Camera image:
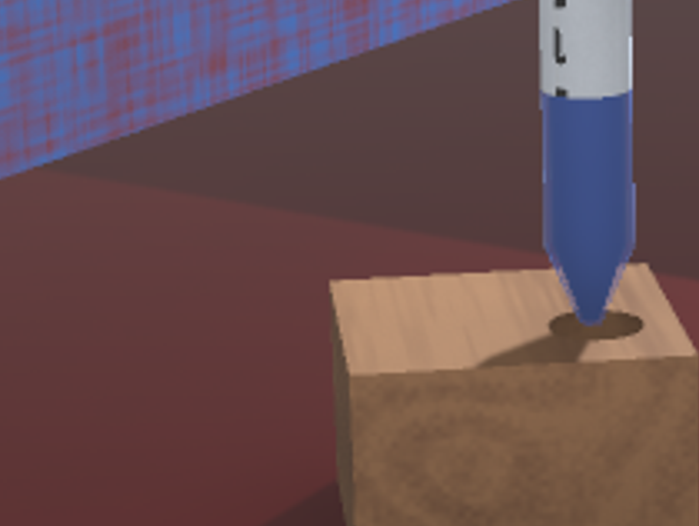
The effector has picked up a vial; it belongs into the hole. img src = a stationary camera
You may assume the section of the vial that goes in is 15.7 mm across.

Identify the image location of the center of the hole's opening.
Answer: (596, 324)

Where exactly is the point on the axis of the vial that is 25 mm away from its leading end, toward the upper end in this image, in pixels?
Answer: (588, 186)

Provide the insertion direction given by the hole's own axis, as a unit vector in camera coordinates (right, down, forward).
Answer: [0.03, 0.95, 0.30]

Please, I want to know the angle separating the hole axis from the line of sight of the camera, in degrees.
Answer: 72

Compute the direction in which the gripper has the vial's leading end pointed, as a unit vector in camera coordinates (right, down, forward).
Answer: [0.04, 0.95, 0.30]

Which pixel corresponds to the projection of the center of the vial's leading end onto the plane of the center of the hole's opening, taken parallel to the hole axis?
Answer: (590, 323)

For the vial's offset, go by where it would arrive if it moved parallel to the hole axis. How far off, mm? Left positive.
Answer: 0.9 mm

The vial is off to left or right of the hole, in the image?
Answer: Left

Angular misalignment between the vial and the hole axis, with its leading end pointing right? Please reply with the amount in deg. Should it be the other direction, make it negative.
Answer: 0

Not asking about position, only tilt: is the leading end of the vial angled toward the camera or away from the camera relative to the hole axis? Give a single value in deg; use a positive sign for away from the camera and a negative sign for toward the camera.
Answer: 0
